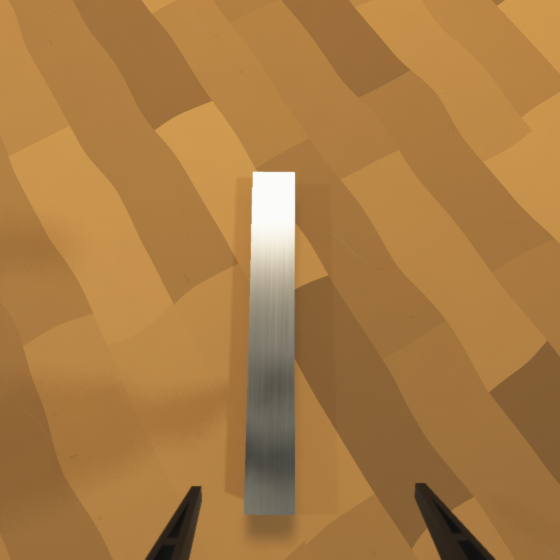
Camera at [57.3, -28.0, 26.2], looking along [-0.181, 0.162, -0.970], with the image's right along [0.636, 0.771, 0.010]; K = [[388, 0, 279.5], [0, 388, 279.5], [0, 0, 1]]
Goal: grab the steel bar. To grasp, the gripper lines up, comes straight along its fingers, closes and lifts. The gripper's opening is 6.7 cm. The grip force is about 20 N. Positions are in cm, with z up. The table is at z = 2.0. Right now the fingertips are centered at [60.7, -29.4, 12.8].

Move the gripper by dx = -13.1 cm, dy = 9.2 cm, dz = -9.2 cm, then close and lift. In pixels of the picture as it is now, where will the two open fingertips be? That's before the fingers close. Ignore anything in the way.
[221, 178] and [325, 177]

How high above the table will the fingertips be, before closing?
1.6 cm

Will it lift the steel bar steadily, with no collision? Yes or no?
No

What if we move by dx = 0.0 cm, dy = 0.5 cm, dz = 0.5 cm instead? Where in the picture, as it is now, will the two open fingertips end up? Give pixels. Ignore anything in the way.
[210, 487] and [431, 484]

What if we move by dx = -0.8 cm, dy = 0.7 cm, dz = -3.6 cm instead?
[220, 438] and [383, 436]

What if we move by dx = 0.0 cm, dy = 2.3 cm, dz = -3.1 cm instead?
[261, 430] and [428, 428]

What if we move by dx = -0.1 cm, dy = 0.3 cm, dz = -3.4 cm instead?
[222, 460] and [389, 458]

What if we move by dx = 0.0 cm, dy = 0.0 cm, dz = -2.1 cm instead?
[212, 476] and [395, 474]

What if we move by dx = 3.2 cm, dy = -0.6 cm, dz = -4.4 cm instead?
[257, 539] and [422, 536]

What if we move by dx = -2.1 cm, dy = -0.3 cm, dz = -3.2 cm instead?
[180, 431] and [346, 429]

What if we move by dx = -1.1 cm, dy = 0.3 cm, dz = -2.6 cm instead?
[203, 444] and [377, 442]
